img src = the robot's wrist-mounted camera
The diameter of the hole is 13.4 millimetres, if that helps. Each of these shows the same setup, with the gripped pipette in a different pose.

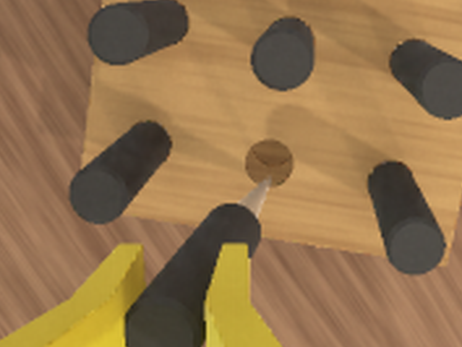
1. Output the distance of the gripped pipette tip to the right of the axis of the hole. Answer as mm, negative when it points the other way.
-0.1
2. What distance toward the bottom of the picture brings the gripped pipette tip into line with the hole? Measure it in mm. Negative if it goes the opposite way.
-4.2
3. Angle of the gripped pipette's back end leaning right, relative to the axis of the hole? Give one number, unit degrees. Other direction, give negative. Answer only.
-6
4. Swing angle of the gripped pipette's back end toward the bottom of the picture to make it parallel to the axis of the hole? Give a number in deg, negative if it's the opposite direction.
0
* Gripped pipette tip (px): (269, 179)
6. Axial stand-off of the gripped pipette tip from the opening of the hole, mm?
Hard to tell from nearly end-on: probably 0 to 13 mm. A look from the side would settle it.

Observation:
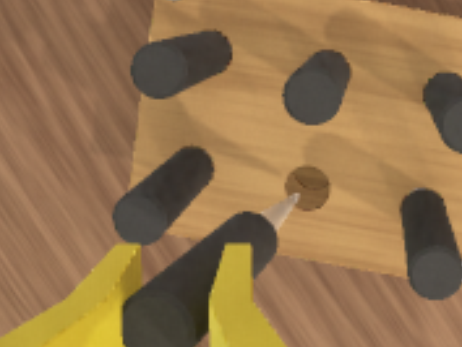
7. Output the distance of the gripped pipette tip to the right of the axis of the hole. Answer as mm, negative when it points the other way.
-1.9
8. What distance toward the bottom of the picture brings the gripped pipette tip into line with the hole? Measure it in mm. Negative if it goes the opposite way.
0.8
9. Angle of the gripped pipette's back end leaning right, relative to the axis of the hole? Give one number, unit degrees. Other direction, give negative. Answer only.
-6
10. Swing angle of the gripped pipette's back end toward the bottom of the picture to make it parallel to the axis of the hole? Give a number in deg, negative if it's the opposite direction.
2
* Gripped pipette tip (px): (296, 195)
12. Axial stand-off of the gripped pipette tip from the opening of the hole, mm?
Hard to tell from nearly end-on: probably 0 to 25 mm. A look from the side would settle it.

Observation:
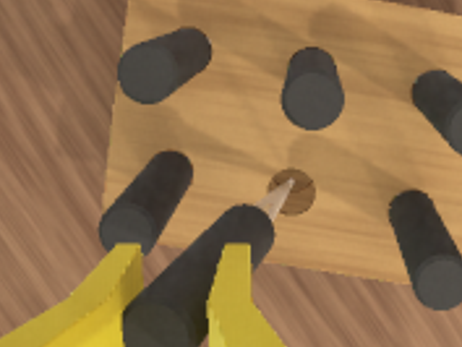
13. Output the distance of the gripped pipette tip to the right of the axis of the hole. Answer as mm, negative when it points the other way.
0.1
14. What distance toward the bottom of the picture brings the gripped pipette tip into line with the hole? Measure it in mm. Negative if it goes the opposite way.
3.5
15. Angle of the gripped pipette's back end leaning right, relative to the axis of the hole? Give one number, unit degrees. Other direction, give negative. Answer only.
-9
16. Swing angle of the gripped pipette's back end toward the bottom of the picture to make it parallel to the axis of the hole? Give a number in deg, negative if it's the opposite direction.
0
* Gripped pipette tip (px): (291, 181)
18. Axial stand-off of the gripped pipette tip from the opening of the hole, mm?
Hard to tell from nearly end-on: probably 0 to 13 mm. A look from the side would settle it.

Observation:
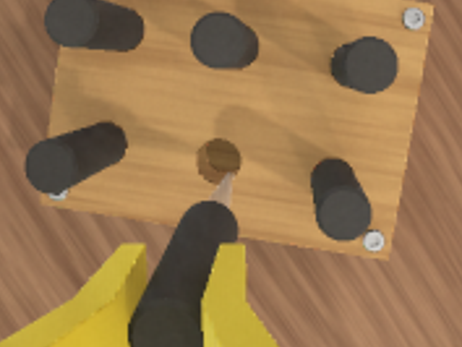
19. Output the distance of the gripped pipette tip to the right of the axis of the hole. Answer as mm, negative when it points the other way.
4.6
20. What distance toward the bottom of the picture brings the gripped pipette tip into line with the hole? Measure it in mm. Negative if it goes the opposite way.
-2.0
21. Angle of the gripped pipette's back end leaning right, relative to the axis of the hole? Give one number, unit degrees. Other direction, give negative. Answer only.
-1
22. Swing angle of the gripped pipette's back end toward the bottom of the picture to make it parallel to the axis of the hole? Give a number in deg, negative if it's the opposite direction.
-6
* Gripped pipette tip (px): (230, 174)
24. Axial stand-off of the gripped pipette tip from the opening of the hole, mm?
Hard to tell from nearly end-on: probably 1 to 28 mm. A look from the side would settle it.
